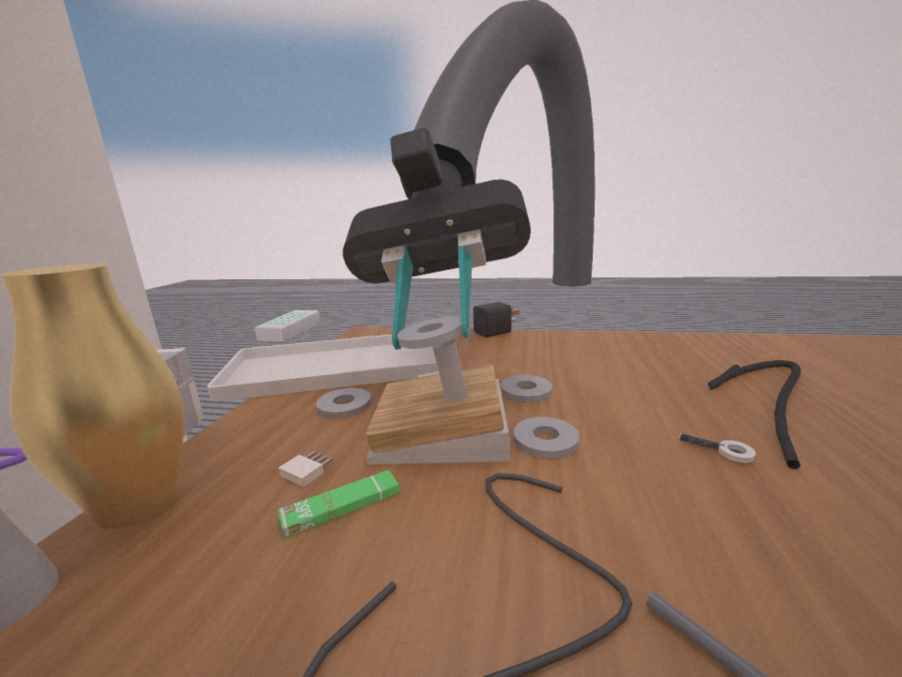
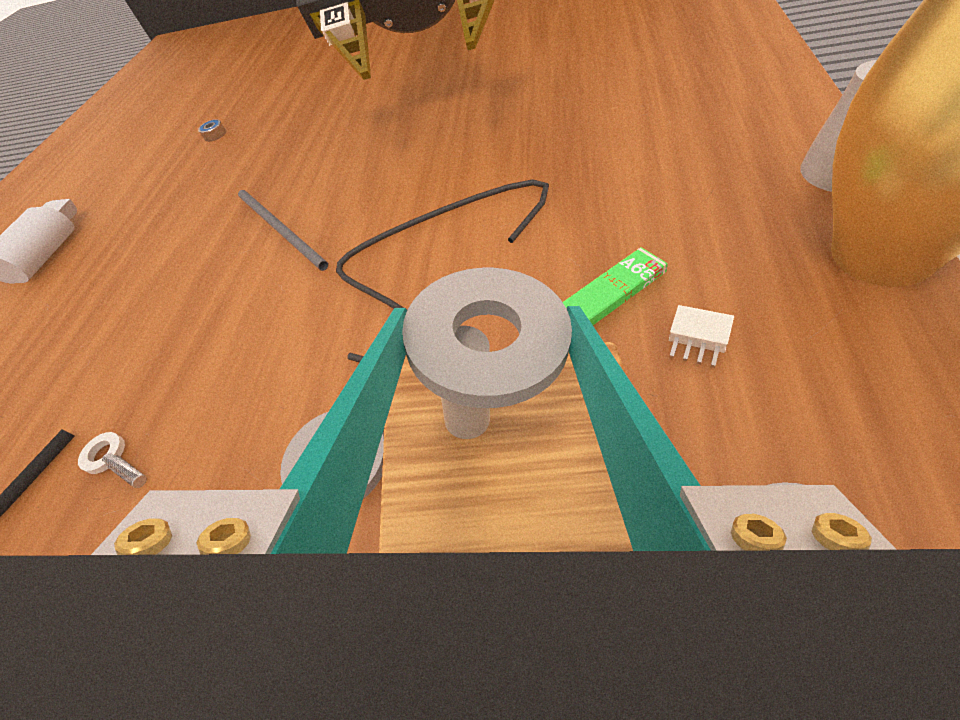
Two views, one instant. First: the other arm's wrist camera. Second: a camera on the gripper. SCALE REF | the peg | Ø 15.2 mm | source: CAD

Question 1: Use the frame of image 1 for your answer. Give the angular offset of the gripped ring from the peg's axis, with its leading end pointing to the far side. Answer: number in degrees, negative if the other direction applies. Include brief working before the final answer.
If it were straight, the gripped ring would be seen about 73° from end-on
It's seen about 73° from end-on
Its tail end leans 73 - 73 = 0°
Final answer: 0
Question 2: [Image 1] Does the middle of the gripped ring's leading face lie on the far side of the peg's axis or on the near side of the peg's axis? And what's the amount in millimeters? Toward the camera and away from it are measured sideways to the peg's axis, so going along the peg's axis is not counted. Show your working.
Image 1: leading end at (431, 336), peg at (443, 343)
Image 2: leading end at (487, 339), peg at (461, 346)
Let g be the gap along the axis, d the offset away from image 1's camera, and s the offset to the right in image 1
s ≈ -6.3 mm
In image 1 it looks 6.2 mm out along the axis: 0.95 g + 0.31 d = 6.2
In image 2 it looks 1.4 mm out along the axis: 0.63 g - 0.77 d - 0.11 s = 1.4
Solving: g = 5.4 mm, d = 3.5 mm
Final answer: 3.5 mm to the far side
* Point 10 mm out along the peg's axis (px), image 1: (440, 328)
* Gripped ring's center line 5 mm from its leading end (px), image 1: (430, 328)
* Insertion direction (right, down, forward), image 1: [0.21, 0.93, 0.31]
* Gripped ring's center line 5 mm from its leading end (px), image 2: (486, 326)
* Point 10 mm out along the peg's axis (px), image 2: (459, 322)
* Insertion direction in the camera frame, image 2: [0.02, 0.62, 0.79]
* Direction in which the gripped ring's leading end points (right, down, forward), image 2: [0.02, 0.62, 0.78]
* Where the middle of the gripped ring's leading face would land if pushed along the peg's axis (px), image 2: (487, 352)
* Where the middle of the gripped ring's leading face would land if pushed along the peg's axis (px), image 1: (433, 343)
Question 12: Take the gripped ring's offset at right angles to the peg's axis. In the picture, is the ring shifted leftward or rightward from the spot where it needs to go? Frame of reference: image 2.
It's shifted rightward.
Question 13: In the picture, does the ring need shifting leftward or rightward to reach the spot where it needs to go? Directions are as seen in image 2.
It needs shifting leftward.
